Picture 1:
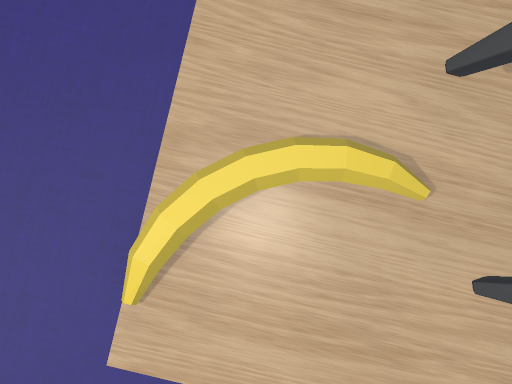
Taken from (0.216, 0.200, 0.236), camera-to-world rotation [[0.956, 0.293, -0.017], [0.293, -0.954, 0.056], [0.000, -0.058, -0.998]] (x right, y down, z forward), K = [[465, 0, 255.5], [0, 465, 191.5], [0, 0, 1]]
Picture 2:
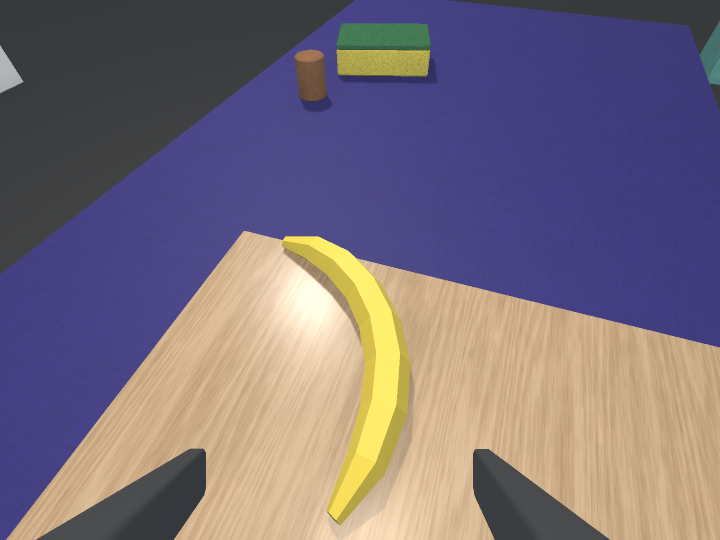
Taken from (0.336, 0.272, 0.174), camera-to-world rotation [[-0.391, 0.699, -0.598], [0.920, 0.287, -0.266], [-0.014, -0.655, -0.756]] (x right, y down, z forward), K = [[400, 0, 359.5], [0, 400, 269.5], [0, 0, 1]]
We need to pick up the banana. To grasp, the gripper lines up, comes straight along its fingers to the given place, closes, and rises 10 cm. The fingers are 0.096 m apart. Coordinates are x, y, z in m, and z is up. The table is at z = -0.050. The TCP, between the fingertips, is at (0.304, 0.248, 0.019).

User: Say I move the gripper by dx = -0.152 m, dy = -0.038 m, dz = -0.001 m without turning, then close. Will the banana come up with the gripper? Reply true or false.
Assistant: false

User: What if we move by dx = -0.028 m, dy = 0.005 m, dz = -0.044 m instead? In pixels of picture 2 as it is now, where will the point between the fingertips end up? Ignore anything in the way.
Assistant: (377, 442)

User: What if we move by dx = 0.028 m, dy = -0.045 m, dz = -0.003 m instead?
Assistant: (190, 500)

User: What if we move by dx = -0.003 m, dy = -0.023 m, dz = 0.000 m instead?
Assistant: (287, 437)

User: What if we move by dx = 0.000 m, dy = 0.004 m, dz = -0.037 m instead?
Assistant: (352, 498)

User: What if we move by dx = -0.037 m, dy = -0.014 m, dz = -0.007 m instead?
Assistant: (346, 377)

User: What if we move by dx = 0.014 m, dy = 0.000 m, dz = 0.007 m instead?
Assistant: (319, 508)

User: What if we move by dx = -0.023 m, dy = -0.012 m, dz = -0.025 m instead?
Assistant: (340, 424)

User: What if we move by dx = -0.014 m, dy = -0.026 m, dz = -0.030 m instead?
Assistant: (303, 433)
